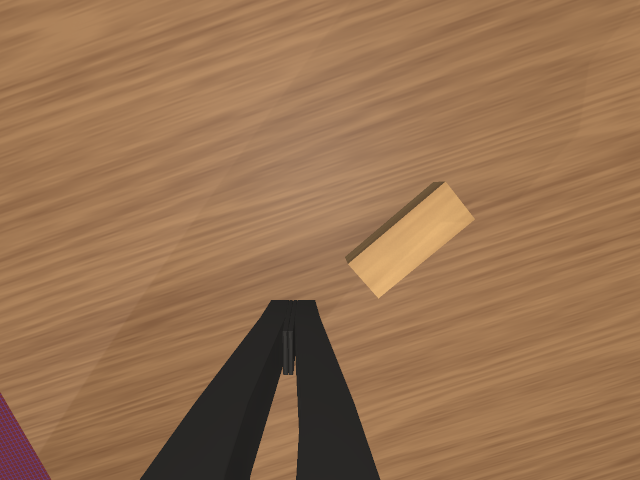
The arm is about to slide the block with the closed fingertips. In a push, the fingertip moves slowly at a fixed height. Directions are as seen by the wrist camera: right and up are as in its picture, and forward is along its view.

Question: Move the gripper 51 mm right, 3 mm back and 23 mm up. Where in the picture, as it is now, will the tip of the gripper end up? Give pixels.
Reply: (392, 274)

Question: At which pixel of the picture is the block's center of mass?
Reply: (406, 239)

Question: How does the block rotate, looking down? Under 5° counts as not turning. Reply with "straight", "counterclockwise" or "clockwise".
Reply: counterclockwise
